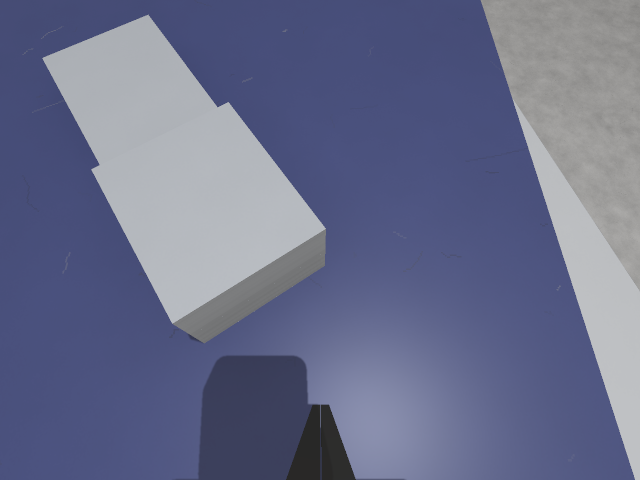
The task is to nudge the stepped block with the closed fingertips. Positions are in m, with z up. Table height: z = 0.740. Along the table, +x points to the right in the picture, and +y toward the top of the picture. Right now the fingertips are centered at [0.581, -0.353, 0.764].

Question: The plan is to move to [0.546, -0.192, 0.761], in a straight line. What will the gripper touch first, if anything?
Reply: The stepped block

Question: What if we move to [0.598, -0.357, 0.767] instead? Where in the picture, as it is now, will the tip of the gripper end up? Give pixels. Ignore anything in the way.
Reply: [378, 429]

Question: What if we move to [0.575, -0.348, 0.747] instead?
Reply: [304, 400]
